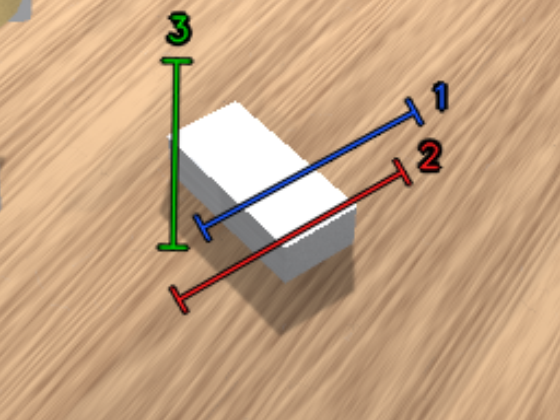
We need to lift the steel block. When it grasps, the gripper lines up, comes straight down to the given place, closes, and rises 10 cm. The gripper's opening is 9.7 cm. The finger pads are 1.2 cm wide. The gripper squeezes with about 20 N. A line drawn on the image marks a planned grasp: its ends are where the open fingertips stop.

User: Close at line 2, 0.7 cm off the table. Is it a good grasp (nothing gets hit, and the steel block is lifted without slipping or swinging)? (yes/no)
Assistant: yes
